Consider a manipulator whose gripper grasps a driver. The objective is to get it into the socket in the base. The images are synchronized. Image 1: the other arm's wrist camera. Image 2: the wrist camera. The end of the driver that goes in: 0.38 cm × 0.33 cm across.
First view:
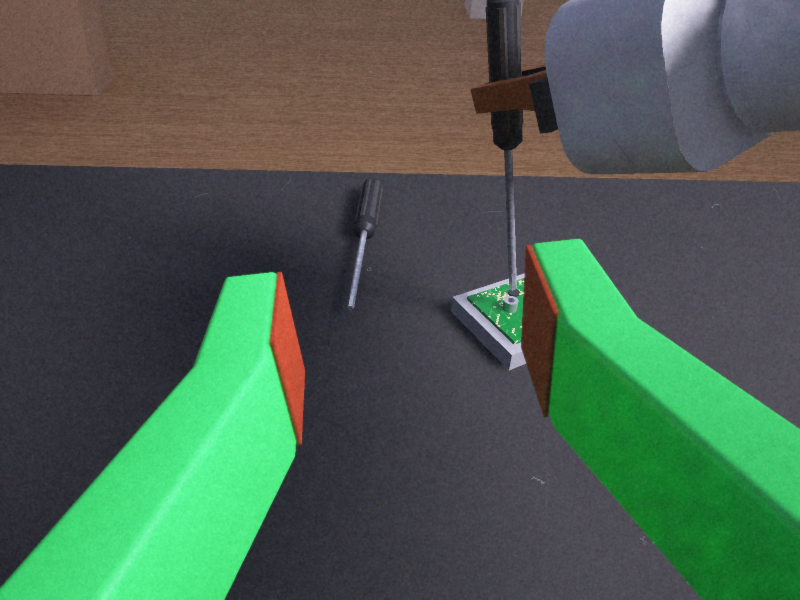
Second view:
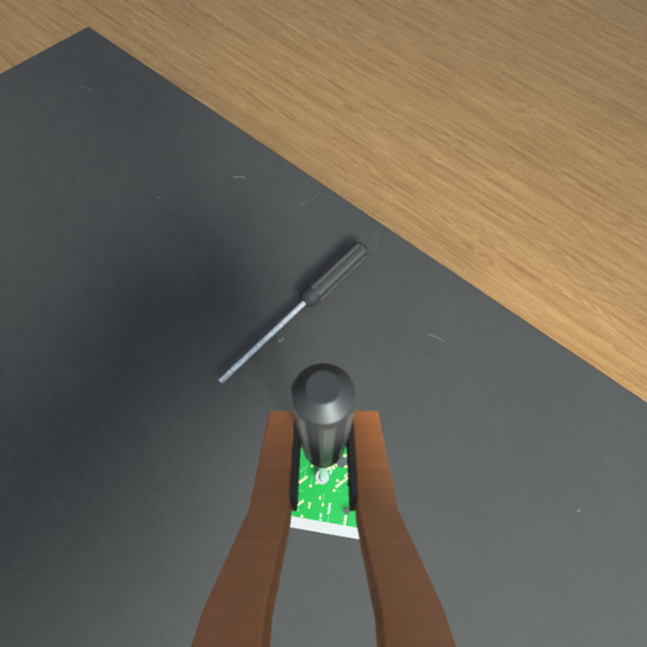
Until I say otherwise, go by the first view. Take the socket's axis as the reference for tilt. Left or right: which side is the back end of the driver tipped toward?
Left
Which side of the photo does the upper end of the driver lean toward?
The left.
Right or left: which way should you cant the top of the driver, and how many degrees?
Right, 10 degrees
